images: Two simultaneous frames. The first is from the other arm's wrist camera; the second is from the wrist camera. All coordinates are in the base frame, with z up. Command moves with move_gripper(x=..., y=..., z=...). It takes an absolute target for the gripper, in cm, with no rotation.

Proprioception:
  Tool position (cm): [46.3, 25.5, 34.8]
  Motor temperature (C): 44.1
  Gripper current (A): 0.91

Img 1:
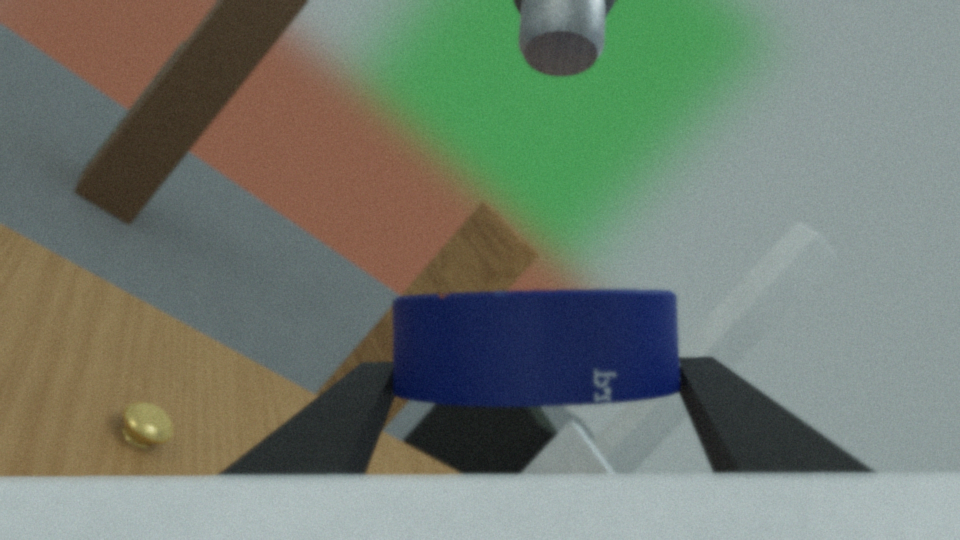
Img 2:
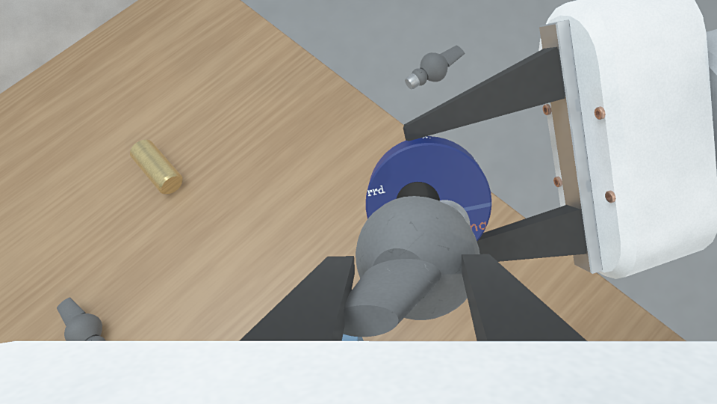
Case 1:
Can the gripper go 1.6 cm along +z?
move_gripper(x=46.3, y=25.5, z=36.4)
